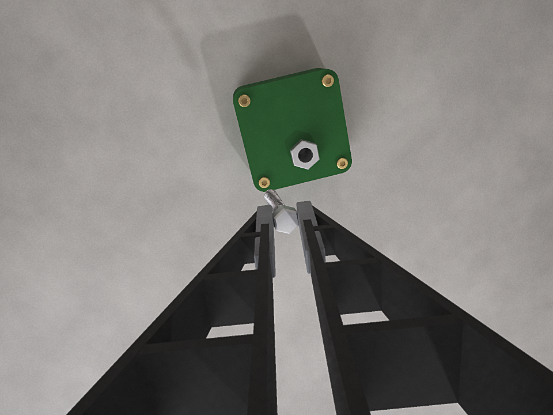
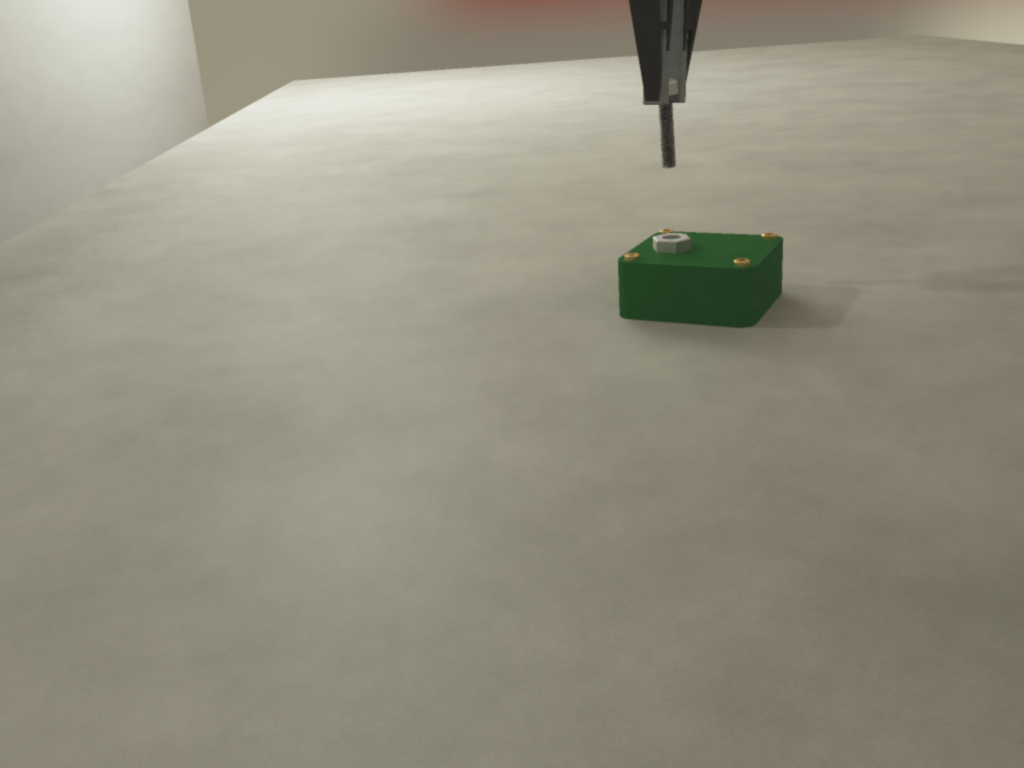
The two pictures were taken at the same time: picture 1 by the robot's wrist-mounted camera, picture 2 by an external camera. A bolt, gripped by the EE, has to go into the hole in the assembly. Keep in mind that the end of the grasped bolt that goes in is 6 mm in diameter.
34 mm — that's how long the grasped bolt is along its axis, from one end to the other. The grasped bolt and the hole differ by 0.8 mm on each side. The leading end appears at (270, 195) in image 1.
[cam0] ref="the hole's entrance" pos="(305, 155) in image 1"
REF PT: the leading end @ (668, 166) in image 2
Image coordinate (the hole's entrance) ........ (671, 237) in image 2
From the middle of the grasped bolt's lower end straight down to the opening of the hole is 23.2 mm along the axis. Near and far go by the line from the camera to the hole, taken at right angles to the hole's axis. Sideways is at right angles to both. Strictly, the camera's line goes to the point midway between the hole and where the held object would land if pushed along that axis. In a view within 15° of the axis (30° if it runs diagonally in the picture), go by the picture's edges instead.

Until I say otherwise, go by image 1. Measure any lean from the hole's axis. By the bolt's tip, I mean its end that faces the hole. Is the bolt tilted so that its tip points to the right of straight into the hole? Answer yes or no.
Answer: no
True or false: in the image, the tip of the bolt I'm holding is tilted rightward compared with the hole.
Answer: False
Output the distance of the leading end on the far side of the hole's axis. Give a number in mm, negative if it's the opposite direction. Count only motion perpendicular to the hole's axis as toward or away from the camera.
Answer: 2.9
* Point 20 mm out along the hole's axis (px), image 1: (312, 165)
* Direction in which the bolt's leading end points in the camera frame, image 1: [-0.20, -0.31, 0.93]
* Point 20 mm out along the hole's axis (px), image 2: (671, 185)
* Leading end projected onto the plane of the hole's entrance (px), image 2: (669, 224)
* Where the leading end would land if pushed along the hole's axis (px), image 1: (266, 180)
